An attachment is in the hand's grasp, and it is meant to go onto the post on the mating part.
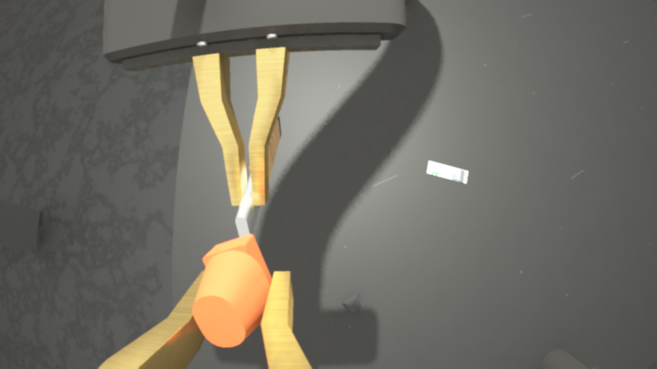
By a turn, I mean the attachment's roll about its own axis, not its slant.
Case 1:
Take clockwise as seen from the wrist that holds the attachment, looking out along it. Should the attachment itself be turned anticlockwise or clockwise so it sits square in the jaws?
Clockwise
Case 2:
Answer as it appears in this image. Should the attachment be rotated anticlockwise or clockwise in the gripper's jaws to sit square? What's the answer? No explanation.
Clockwise
